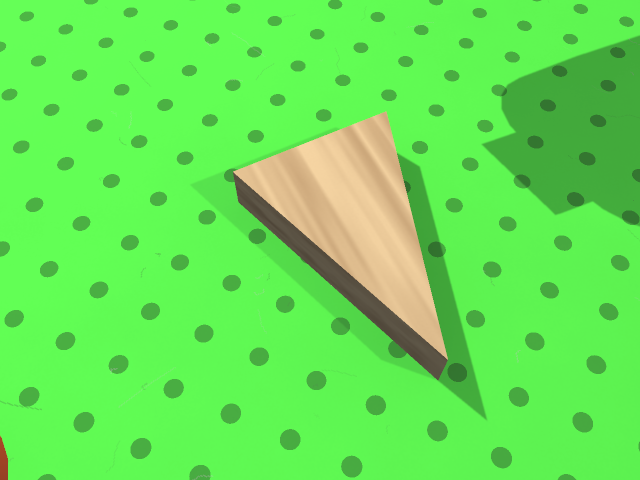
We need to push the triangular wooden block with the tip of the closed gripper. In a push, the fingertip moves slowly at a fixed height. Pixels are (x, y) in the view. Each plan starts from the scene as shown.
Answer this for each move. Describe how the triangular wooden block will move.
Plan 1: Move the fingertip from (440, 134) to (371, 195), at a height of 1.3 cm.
It slides, and turns counterclockwise by about 30° (seen from above).
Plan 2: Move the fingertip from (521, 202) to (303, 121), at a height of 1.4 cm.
It slides, and turns counterclockwise by about 40° (seen from above).
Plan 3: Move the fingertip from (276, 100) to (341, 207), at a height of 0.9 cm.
It slides along with almost no turn.
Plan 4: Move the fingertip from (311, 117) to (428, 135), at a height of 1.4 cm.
It slides, and turns clockwise by about 25° (seen from above).
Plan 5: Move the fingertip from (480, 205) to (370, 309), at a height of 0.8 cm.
It slides, and turns clockwise by about 35° (seen from above).
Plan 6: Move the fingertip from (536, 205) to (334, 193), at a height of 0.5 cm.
It slides, and turns counterclockwise by about 50° (seen from above).
